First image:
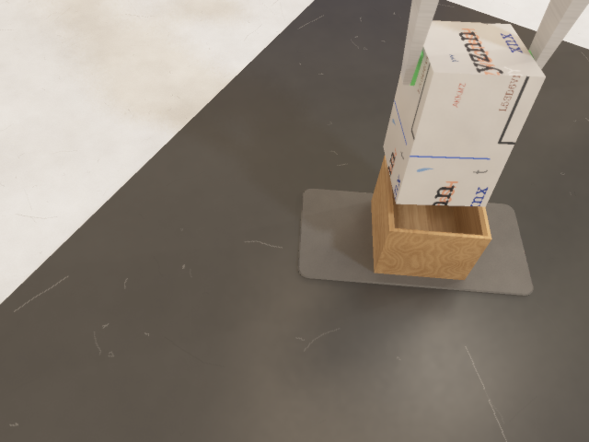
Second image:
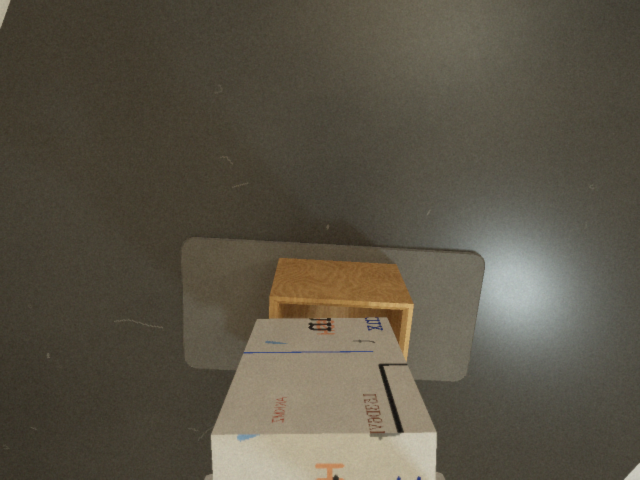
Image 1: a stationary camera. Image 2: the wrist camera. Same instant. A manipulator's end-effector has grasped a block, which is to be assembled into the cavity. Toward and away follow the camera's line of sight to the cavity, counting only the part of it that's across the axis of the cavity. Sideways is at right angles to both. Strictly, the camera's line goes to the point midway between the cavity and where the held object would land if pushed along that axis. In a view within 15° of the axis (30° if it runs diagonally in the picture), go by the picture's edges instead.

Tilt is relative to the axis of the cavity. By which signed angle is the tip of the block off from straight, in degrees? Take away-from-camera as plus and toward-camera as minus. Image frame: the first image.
-7°
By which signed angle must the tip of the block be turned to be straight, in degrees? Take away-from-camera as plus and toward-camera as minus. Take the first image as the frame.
+7°
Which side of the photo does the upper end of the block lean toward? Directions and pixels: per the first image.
The left.
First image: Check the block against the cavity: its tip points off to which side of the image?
Right
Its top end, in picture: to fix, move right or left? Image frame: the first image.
right
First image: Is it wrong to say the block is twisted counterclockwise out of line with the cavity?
No
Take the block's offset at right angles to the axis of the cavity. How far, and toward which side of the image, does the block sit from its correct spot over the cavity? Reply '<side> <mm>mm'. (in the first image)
left 6.7mm
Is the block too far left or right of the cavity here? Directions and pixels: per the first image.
left
